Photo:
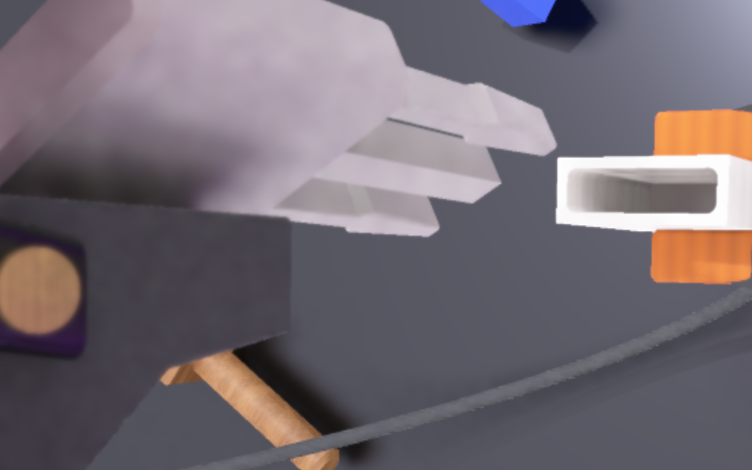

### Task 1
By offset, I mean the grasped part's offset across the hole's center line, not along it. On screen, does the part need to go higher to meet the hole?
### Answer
Yes

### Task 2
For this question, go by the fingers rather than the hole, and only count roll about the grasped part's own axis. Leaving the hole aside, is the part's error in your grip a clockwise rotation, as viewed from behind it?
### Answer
No

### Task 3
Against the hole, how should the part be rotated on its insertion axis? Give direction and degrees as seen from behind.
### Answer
Clockwise 30°

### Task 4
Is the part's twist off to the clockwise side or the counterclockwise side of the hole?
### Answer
counterclockwise

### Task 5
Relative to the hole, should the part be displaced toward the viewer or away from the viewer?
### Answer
Toward the viewer

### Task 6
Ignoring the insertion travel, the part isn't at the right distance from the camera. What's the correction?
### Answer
Bring it closer to the camera.

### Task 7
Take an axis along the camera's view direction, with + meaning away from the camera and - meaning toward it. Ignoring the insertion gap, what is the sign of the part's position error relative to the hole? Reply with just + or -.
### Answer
+

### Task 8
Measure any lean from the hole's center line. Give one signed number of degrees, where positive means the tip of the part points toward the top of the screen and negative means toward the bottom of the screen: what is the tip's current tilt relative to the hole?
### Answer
-2

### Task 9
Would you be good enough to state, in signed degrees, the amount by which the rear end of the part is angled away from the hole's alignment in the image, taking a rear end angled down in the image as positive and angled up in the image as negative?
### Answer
-2°
